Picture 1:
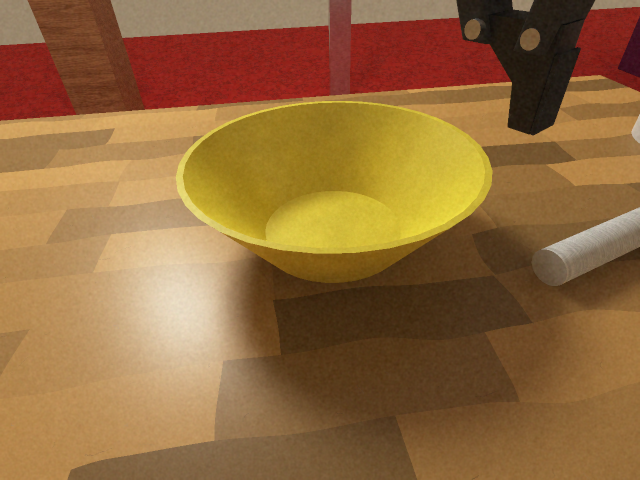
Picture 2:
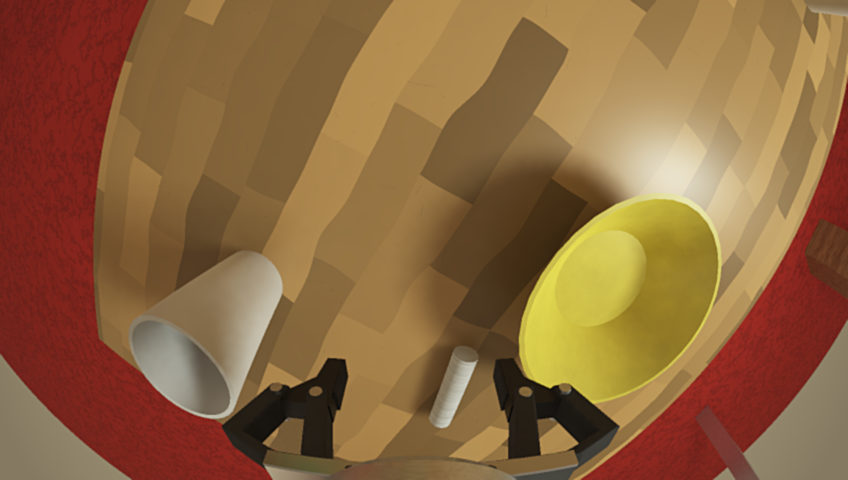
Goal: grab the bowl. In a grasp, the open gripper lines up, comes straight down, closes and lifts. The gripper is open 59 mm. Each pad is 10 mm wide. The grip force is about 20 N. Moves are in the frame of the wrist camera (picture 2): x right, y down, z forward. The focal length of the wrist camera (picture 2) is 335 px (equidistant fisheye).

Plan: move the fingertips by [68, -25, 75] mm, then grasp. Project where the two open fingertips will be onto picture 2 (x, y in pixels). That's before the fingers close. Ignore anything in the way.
[485, 283] and [573, 281]

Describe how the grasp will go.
It swings in the fingers, since they grip too far from its center of mass.

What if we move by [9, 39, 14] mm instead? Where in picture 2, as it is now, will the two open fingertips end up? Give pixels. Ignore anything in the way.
[378, 431] and [502, 429]

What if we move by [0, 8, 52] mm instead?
[368, 346] and [474, 346]
